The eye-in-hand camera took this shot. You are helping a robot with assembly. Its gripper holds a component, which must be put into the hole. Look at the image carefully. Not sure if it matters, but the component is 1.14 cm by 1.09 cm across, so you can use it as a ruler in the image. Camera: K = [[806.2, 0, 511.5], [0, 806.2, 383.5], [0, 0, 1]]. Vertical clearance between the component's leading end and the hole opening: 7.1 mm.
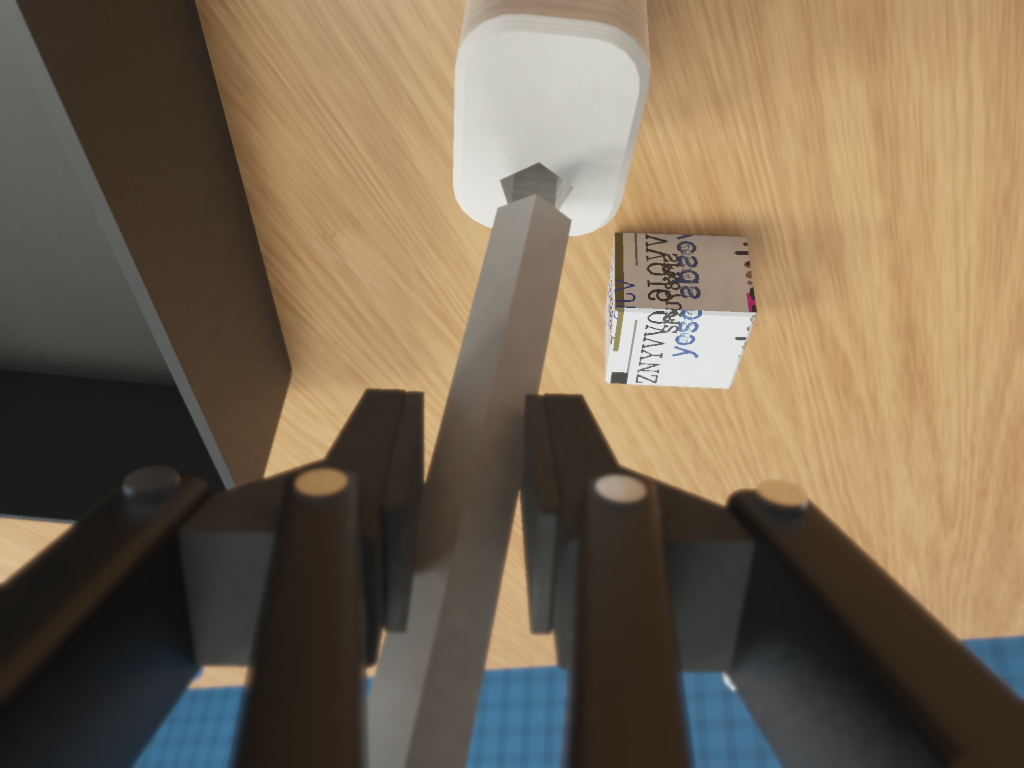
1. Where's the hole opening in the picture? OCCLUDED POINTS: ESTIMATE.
(535, 192)
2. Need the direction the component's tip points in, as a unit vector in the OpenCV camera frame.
[0.18, -0.83, 0.52]
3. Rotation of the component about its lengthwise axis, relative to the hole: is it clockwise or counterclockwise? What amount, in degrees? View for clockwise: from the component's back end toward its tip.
Counterclockwise, 1°
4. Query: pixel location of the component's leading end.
(534, 220)
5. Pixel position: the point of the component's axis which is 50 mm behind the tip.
(465, 521)
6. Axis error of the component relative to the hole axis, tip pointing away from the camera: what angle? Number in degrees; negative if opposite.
-3
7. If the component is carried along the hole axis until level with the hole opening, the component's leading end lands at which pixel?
(536, 188)
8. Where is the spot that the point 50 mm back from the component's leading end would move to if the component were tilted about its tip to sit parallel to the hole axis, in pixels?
(512, 517)
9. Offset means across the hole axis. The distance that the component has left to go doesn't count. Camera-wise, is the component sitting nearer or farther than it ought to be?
nearer
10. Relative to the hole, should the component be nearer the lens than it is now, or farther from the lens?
Farther
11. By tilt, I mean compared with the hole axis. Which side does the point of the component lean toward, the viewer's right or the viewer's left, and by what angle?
The viewer's right, 6°
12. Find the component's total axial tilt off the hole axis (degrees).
7°
